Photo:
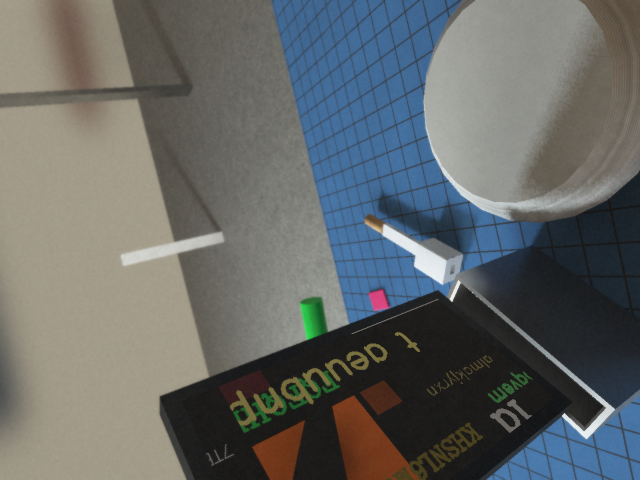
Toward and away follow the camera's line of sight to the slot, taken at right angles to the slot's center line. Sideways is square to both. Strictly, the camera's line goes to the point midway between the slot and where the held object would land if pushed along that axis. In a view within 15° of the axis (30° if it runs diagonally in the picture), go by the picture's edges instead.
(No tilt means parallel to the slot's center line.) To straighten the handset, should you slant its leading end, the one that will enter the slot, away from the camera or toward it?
toward
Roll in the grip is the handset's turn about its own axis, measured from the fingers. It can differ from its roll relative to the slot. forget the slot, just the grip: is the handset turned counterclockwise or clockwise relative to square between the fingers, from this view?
clockwise
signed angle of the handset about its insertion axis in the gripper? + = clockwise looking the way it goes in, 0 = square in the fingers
+12.8°
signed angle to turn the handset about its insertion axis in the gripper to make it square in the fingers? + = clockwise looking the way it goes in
-12.8°
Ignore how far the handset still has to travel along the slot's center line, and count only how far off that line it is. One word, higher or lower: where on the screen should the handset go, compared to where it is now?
lower
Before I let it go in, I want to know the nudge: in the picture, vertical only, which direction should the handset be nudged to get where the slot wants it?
Down
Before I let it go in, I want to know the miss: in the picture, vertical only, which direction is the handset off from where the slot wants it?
Up
